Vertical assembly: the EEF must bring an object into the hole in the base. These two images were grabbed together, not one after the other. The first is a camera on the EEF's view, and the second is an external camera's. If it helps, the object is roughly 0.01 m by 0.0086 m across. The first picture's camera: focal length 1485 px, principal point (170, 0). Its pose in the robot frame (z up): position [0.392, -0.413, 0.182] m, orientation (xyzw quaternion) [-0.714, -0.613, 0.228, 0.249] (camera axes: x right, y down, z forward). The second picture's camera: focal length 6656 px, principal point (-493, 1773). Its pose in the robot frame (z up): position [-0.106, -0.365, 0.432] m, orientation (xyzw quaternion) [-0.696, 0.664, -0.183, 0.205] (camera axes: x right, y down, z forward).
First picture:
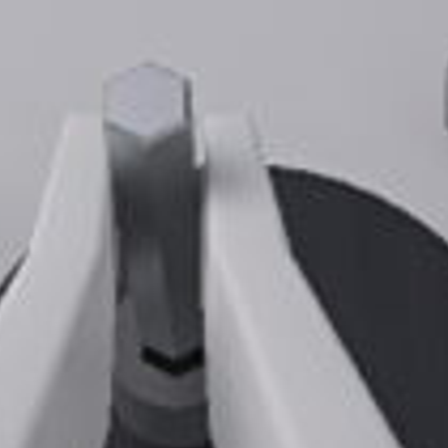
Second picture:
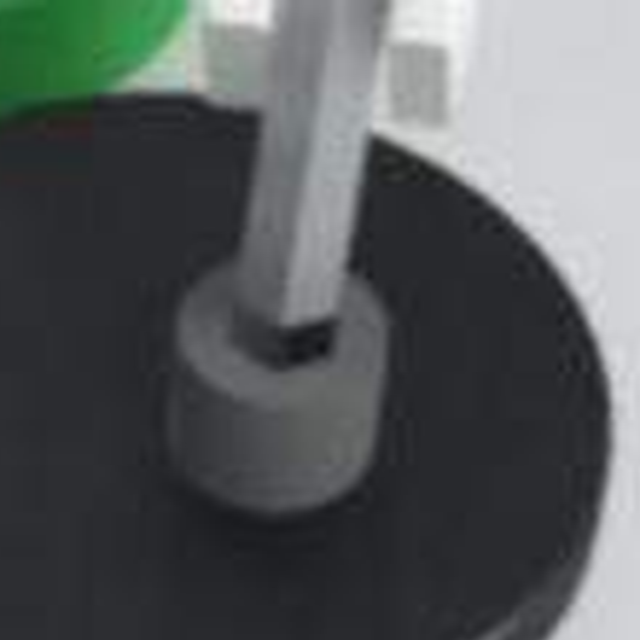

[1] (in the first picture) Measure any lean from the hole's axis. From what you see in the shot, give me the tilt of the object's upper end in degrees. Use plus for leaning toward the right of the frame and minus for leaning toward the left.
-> -2.2°
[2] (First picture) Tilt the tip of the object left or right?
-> Left
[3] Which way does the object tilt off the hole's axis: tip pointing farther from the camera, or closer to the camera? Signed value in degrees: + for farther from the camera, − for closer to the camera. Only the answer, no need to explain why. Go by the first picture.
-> 2.4
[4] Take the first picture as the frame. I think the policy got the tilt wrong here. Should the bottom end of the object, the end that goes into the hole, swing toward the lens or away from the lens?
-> toward
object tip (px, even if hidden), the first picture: (175, 324)
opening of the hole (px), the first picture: (176, 340)
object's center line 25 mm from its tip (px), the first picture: (162, 229)
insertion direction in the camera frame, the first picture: [0.02, 0.64, 0.77]
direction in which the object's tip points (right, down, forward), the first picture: [0.06, 0.60, 0.80]
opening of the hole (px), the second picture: (282, 329)
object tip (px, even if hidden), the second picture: (287, 291)
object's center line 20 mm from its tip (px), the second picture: (318, 113)
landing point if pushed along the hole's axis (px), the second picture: (283, 329)
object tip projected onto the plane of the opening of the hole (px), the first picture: (175, 340)
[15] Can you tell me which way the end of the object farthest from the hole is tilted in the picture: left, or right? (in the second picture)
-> Right
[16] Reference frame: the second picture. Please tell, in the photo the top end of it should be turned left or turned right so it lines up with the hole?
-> left
